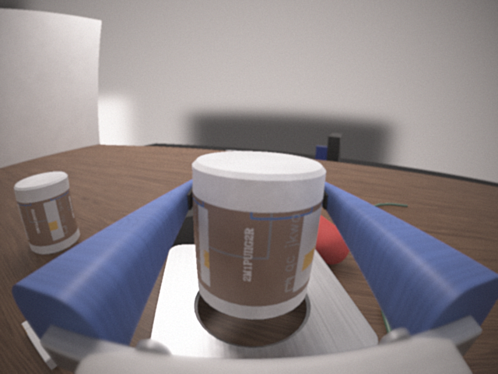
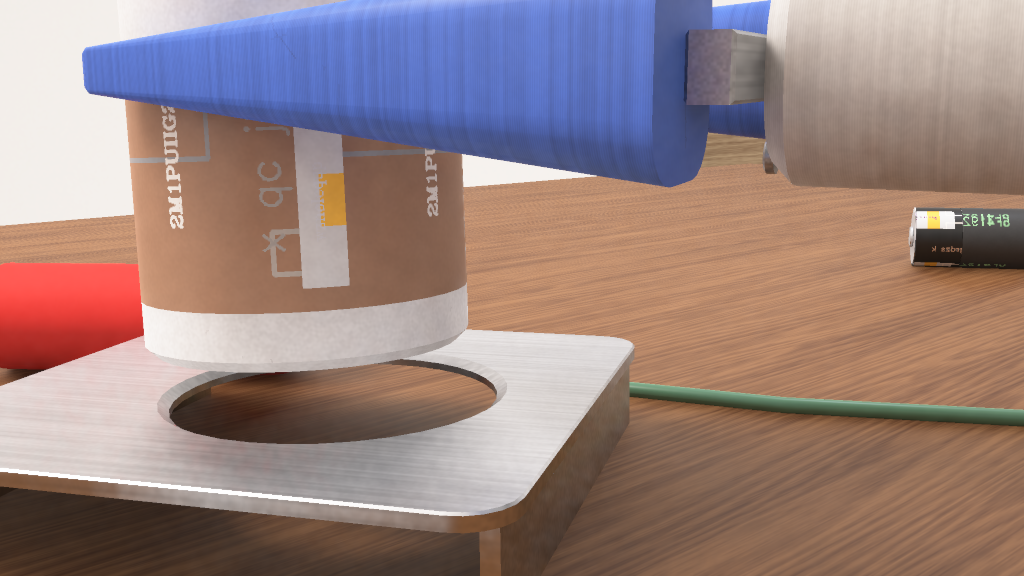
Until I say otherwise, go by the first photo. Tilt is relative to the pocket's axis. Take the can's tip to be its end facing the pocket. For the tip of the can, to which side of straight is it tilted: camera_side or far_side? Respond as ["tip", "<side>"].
["tip", "camera_side"]
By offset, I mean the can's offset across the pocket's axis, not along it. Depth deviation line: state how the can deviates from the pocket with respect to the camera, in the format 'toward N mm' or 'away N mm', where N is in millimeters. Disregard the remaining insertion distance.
away 5.3 mm
